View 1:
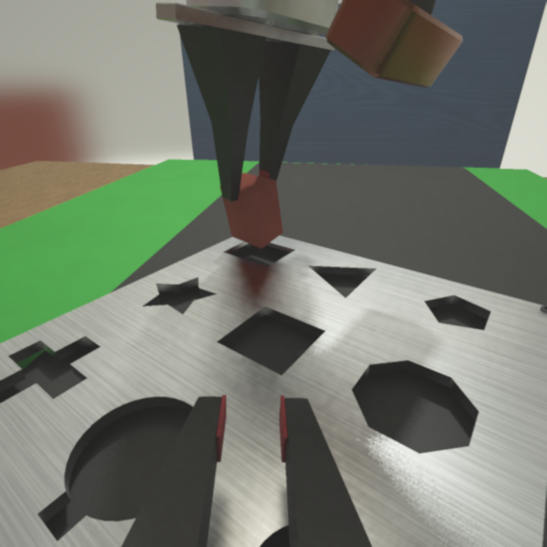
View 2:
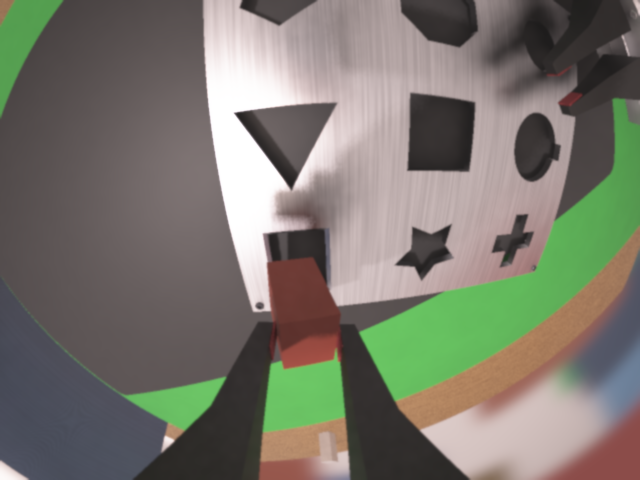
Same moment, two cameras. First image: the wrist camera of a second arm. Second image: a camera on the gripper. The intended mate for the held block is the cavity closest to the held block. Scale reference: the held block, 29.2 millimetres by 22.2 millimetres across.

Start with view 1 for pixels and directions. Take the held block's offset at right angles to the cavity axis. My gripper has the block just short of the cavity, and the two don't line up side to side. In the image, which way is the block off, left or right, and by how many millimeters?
Left, 1.1 mm
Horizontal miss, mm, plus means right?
-1.1 mm
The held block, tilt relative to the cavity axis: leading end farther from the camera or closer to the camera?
farther
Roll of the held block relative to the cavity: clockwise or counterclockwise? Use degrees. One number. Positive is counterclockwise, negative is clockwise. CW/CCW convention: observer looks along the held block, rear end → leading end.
-6
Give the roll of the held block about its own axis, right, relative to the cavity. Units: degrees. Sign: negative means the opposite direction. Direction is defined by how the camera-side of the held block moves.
-6
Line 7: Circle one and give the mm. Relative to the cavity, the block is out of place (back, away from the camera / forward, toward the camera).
Back, away from the camera, 7.5 mm
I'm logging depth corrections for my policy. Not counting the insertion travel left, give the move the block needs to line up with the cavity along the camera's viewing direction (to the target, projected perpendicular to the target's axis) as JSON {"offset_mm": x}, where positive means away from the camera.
{"offset_mm": -7.5}
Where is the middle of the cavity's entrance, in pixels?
[259, 250]
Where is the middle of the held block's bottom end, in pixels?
[257, 234]
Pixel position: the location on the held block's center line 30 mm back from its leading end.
[249, 195]
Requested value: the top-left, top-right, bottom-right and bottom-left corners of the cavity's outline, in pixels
[226, 251], [252, 238], [291, 250], [267, 264]
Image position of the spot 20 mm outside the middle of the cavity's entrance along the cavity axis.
[258, 223]
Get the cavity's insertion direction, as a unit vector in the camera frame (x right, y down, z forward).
[0.01, 0.88, 0.47]
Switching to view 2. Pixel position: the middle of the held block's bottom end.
[290, 284]
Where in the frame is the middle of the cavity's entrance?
[299, 264]
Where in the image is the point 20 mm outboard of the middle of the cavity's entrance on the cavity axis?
[299, 289]
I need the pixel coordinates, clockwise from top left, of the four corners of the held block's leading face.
[266, 262], [312, 257], [311, 302], [270, 308]
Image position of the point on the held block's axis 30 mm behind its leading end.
[304, 328]
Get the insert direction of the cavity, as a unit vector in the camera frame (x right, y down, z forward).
[-0.07, -0.50, 0.87]
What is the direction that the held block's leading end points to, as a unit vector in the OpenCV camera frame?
[-0.28, -0.46, 0.84]
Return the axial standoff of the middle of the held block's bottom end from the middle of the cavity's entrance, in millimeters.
9.0 mm
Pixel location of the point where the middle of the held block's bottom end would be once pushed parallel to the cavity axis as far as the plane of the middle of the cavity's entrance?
[290, 273]
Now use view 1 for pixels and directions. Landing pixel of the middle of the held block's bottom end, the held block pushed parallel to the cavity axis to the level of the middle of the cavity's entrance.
[257, 246]
